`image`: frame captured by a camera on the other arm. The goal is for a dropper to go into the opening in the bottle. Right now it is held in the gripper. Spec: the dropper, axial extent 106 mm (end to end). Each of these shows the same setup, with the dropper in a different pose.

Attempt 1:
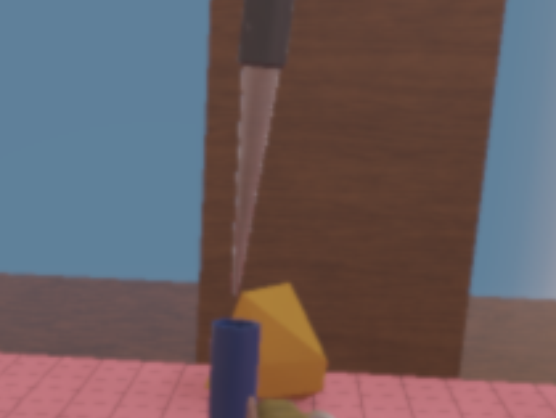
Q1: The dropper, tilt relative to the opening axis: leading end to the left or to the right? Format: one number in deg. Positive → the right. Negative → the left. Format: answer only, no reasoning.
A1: -4
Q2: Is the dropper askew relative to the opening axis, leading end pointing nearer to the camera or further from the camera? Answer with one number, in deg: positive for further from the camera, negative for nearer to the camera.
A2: +1

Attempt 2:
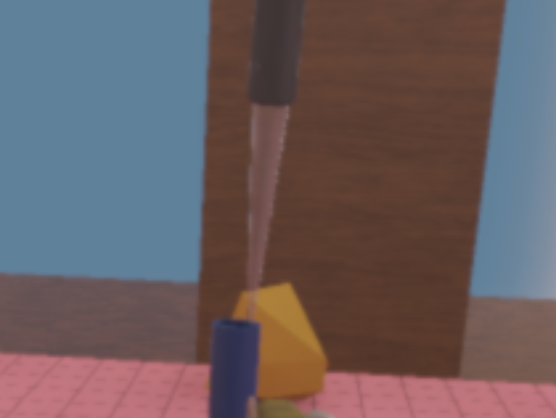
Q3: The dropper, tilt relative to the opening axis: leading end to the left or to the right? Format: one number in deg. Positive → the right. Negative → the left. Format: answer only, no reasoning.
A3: -2
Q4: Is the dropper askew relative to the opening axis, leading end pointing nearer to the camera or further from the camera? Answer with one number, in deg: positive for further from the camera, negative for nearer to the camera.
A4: +6

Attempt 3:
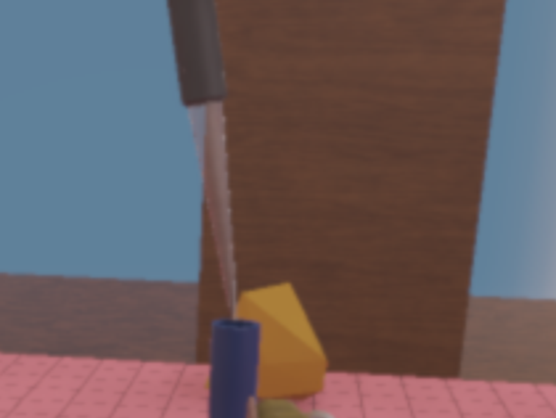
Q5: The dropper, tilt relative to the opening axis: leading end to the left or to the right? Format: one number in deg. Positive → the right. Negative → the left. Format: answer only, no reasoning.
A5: +11
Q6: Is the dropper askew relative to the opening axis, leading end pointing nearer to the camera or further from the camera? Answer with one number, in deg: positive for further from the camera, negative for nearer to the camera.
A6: -4

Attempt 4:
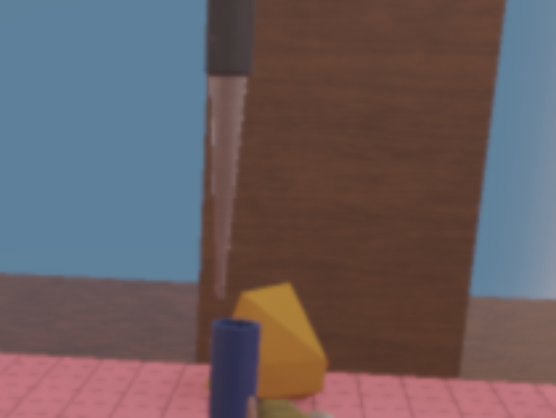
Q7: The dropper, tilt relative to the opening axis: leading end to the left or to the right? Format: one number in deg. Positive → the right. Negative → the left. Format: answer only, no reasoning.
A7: 0
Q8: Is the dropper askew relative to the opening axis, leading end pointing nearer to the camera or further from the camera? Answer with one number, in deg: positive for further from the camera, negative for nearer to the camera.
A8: +1
